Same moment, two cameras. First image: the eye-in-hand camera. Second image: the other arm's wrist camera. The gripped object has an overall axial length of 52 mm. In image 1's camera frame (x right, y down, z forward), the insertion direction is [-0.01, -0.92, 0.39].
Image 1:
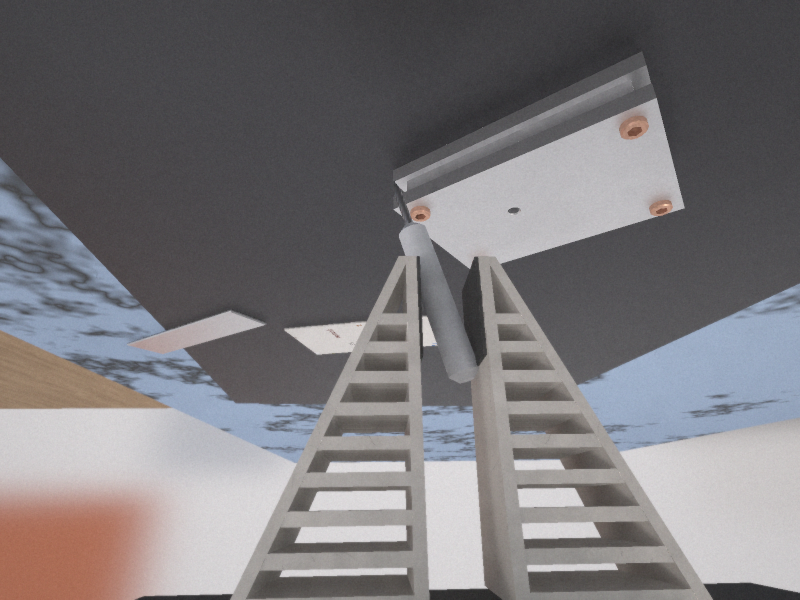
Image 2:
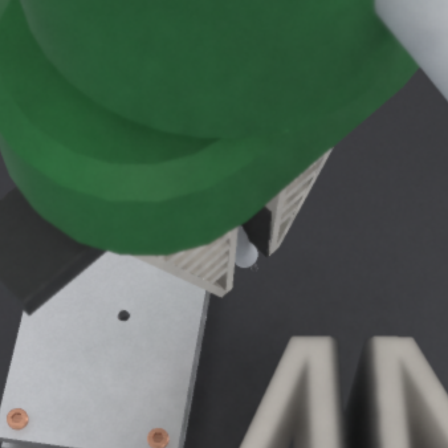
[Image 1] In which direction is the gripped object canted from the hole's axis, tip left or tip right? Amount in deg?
left, 16 degrees
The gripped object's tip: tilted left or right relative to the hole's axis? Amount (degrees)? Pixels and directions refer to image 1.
left, 16 degrees
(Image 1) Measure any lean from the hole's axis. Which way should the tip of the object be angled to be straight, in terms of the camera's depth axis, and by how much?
Away from the camera, 4°
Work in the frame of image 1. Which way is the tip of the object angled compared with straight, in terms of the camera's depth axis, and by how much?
Toward the camera, 4°
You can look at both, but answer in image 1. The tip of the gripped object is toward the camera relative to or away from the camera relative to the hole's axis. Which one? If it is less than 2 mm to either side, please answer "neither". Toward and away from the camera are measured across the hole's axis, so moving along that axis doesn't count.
toward
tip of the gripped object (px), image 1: [393, 181]
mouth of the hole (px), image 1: [513, 211]
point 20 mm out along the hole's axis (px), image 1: [522, 273]
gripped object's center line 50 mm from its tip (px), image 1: [463, 371]
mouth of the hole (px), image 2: [123, 315]
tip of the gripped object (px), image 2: [256, 271]
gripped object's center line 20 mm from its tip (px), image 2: [241, 249]
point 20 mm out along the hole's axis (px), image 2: [115, 281]
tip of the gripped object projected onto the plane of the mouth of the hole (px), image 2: [256, 276]
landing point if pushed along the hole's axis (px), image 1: [393, 170]
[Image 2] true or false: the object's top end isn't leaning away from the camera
true
